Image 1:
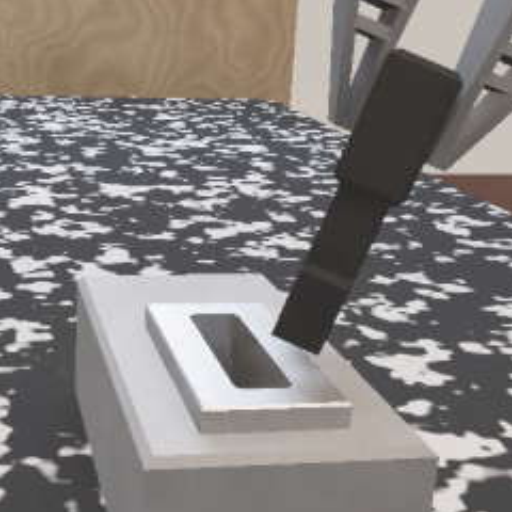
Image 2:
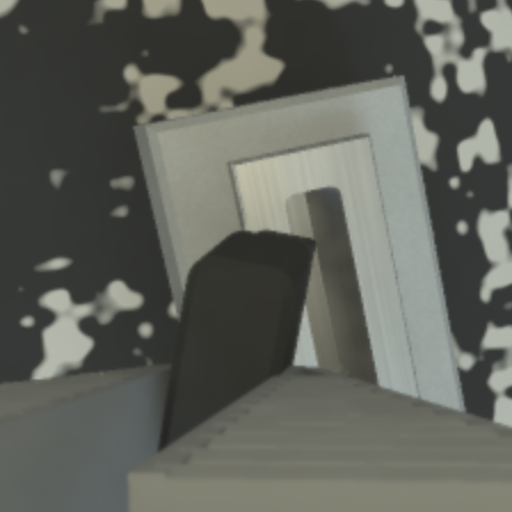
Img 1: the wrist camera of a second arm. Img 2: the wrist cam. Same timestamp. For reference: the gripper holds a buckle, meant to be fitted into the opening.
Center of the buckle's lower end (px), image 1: (301, 324)
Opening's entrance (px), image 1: (236, 347)
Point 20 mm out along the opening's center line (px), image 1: (244, 217)
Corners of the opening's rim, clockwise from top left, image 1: (187, 314), (236, 313), (295, 387), (235, 389)
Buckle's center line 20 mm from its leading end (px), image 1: (357, 204)
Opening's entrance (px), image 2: (334, 304)
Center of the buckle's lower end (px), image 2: (271, 337)
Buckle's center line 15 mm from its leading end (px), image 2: (254, 369)
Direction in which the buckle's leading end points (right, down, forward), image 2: [0.02, -0.14, 0.99]
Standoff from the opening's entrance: 2.9 mm
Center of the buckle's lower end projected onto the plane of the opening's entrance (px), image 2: (267, 333)
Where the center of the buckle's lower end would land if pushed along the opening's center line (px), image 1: (299, 342)

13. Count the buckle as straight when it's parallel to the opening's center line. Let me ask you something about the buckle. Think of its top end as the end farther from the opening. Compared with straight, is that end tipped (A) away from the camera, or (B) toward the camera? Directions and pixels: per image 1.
A

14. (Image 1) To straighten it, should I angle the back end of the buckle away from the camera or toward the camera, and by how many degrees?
Toward the camera, 5 degrees

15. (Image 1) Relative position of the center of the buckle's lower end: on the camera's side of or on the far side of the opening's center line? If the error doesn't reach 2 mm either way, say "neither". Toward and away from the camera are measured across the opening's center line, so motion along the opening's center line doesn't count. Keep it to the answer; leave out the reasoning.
Far side

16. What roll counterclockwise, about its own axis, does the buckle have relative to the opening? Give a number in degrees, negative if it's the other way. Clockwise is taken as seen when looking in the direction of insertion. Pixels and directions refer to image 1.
-22

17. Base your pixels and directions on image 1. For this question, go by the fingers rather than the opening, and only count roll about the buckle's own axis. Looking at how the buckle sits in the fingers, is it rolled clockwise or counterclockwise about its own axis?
Clockwise

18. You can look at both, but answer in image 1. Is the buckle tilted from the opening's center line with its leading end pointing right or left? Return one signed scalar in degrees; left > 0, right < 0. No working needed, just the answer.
20

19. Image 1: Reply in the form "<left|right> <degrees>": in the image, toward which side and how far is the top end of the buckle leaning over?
right 20

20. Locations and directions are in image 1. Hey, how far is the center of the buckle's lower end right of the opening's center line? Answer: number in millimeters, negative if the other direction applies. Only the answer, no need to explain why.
9.6

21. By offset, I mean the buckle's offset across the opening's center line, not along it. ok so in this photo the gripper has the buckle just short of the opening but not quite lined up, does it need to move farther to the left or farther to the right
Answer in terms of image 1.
farther to the left
